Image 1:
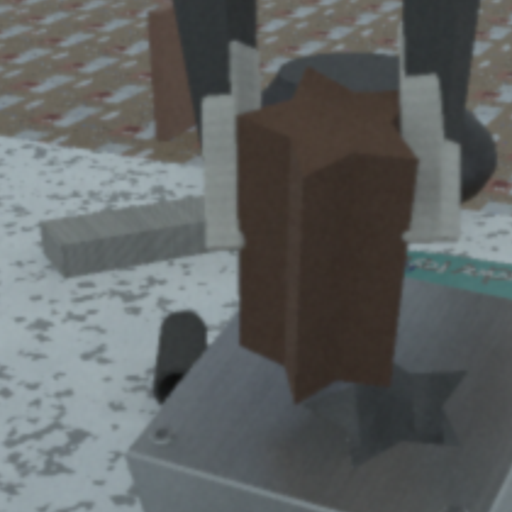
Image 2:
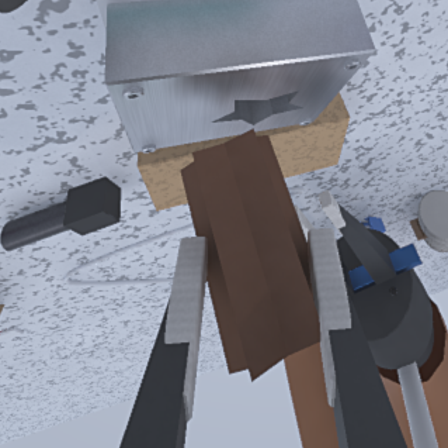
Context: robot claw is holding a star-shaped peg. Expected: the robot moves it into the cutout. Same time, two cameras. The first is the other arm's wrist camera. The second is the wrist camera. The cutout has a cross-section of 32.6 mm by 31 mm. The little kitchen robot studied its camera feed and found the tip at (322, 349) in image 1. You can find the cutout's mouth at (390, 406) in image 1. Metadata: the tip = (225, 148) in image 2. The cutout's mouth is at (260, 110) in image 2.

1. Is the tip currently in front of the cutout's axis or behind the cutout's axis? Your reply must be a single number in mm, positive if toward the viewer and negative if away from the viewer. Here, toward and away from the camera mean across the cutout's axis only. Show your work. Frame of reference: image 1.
Image 1: tip at (322, 349), cutout at (390, 406)
Image 2: tip at (225, 148), cutout at (260, 110)
Let g be the gap along the axis, d the offset away from image 1's camera, and s the offset to the right in image 1
s ≈ -11.2 mm
In image 1 it looks 11.6 mm out along the axis: 0.72 g + 0.69 d + 0.02 s = 11.6
In image 2 it looks 8.8 mm out along the axis: 0.96 g - 0.26 d - 0.08 s = 8.8
Solving: g = 10.0 mm, d = 6.7 mm
=> -6.7
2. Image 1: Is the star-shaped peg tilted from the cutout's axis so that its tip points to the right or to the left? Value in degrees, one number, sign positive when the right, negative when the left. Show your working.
Tip at (322, 349)
30 mm back along its center line: (330, 218)
If it were straight, that would be at (301, 211)
The difference has a component of 27.5 px to the right
At about 6.12 px/mm, that's 27.5 / 6.12 = 4.5 mm
Its back end leans asin(4.5 / 30) = 9° that way, so its tip points to the left
=> -9
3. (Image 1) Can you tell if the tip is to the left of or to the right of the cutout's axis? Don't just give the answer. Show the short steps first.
Tip at (322, 349), cutout at (390, 406)
Gap along the axis ≈ 10.0 mm
Pushed straight in, it lands at (328, 389)
Its miss has a component of 60.2 px to the left
Scale that way ≈ 5.36 px/mm
Offset = 60.2 / 5.36 = 11.2 mm
=> Left
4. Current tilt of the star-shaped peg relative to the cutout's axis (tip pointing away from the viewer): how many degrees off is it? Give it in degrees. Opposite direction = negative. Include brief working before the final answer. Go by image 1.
If it were straight, the star-shaped peg would be seen about 50° from end-on
It's seen about 45° from end-on
Its back end leans 50 - 45 = 5° toward the viewer, so its tip points away from the viewer
=> 5
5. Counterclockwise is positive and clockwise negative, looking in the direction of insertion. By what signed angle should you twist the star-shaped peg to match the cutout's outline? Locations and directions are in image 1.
-7°
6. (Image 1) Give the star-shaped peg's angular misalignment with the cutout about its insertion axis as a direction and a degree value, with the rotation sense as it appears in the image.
anticlockwise 7 deg
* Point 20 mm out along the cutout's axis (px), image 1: (382, 322)
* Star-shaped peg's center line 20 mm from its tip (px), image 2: (246, 220)
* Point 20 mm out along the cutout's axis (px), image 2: (272, 176)
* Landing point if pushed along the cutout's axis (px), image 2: (220, 116)
